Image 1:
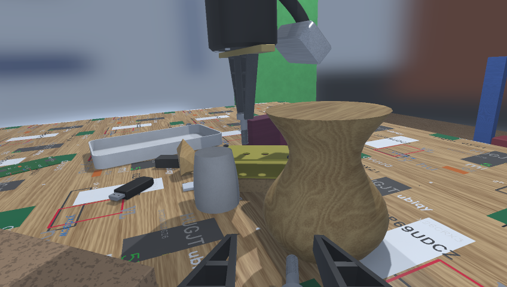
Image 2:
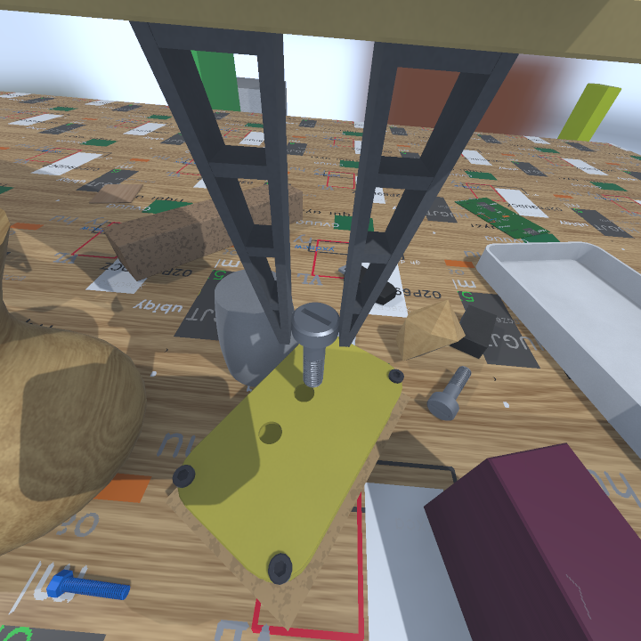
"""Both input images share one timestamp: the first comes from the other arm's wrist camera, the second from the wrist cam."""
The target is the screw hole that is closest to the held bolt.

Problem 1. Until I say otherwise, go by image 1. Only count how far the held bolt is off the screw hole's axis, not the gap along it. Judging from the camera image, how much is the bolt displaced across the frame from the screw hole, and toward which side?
0.9 mm toward the left

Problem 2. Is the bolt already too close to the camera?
No
